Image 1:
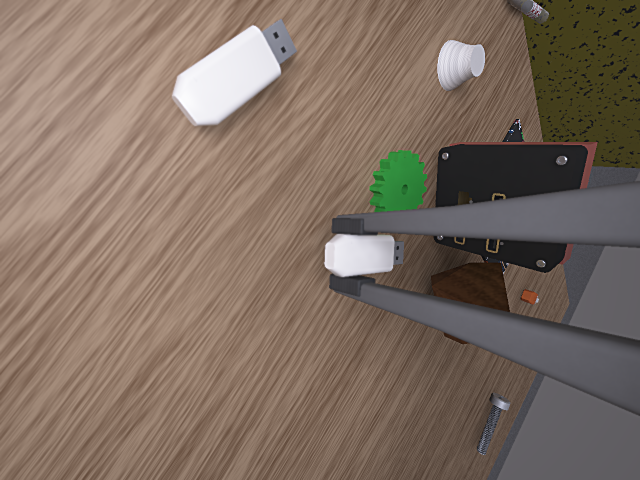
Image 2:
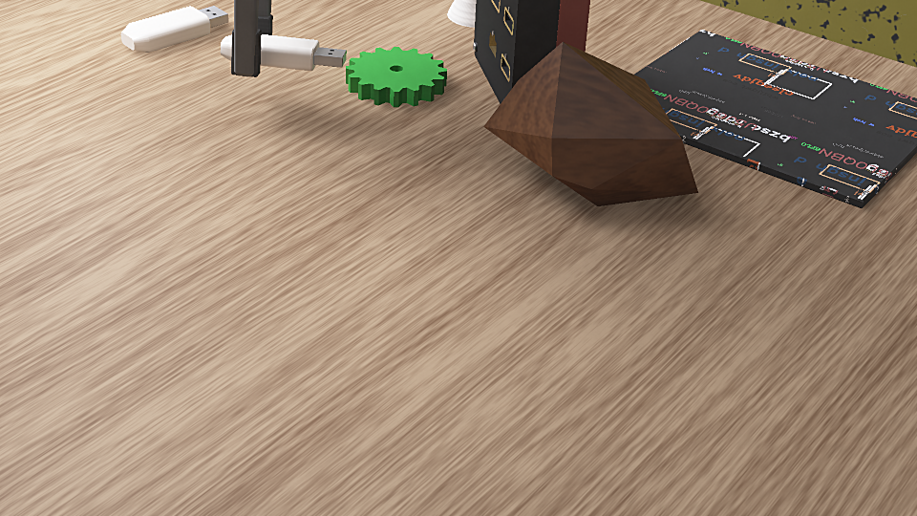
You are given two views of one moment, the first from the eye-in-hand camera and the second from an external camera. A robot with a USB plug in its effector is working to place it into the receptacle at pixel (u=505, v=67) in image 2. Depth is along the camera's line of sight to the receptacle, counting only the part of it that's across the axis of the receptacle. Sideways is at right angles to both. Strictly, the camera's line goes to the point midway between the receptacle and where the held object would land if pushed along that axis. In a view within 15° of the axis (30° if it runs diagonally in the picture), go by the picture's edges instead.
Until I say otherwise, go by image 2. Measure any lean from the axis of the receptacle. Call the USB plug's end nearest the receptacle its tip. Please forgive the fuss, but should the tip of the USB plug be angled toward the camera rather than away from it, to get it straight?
No

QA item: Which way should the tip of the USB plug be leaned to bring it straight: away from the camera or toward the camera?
The tip should be leaned 14° away from the camera.

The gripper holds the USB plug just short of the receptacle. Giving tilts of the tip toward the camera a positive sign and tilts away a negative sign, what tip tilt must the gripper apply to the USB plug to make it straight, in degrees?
-14°

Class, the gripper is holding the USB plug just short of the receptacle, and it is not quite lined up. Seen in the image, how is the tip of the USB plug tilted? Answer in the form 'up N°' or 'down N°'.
down 9°

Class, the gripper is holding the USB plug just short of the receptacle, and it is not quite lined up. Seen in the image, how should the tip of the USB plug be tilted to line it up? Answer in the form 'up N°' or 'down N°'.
up 9°

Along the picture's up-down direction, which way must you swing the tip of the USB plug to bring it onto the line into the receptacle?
Upward

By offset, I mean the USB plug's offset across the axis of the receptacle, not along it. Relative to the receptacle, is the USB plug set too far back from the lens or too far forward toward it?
Too far back from the lens, 6.7 mm.

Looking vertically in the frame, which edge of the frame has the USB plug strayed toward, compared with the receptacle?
The top edge

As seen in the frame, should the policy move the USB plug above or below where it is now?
Below
